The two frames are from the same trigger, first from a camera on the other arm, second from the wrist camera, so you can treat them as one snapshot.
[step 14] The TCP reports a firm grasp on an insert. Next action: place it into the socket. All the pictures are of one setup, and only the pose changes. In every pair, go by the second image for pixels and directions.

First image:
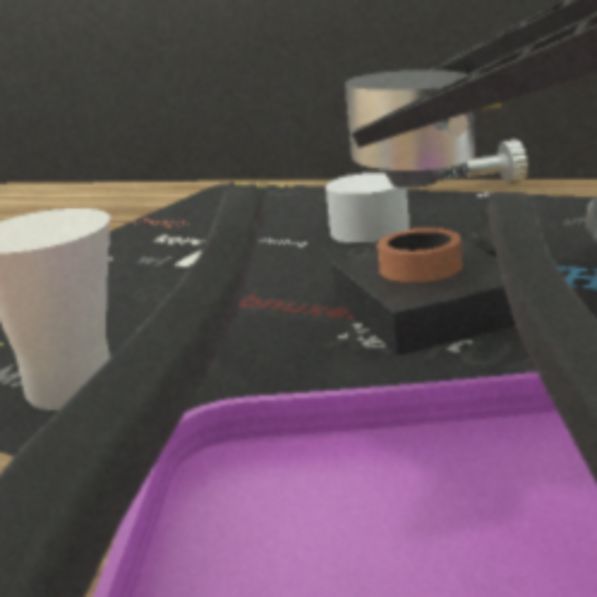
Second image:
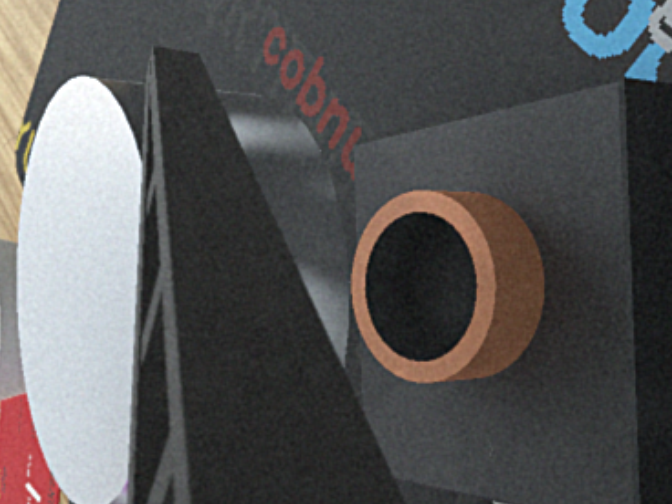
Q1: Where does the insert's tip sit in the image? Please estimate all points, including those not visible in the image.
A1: [306, 289]

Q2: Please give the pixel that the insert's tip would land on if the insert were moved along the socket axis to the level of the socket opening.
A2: [417, 286]

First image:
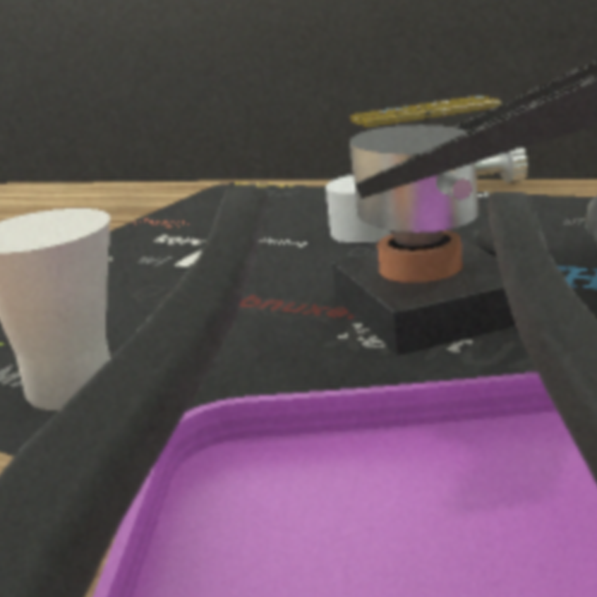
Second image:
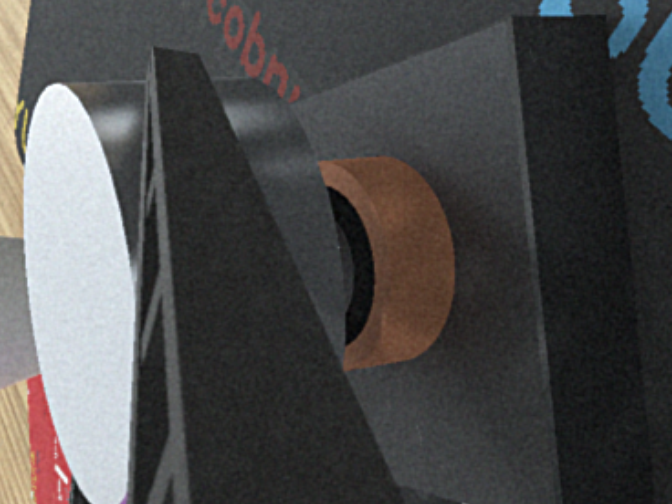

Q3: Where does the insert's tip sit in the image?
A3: [317, 268]

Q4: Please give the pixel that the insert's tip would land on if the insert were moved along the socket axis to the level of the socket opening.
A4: [322, 267]

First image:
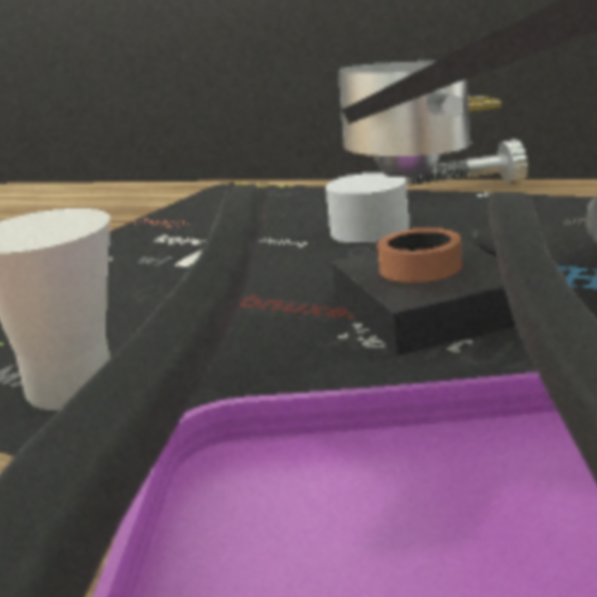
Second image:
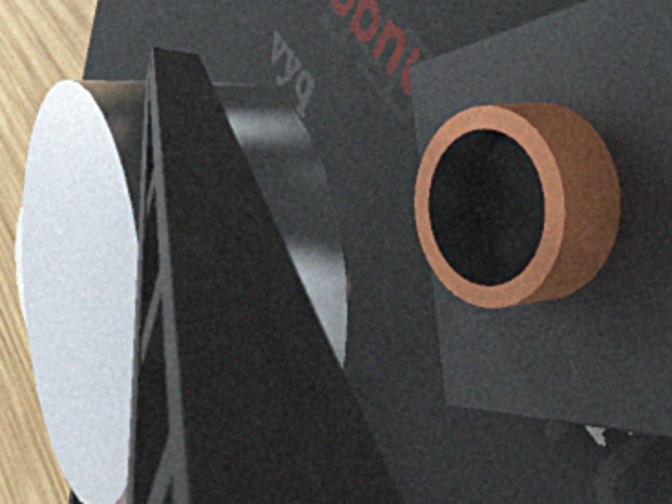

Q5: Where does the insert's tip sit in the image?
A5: [313, 277]

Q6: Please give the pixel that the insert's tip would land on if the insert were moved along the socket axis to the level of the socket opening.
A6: [462, 256]

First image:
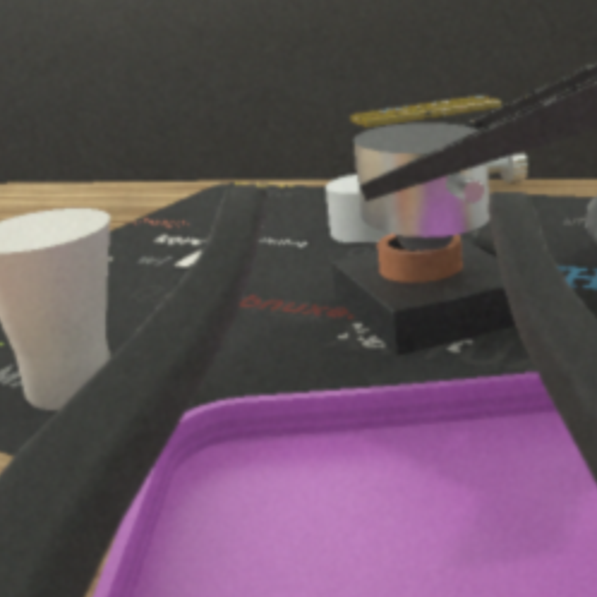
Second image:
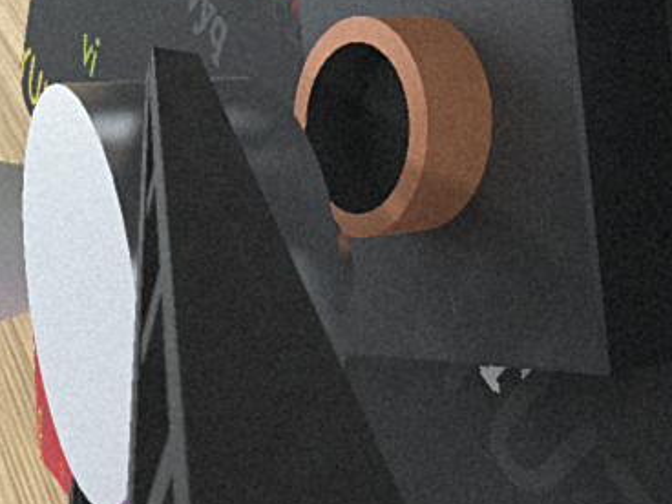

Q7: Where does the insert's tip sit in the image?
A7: [317, 267]

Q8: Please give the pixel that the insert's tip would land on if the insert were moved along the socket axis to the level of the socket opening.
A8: [346, 263]
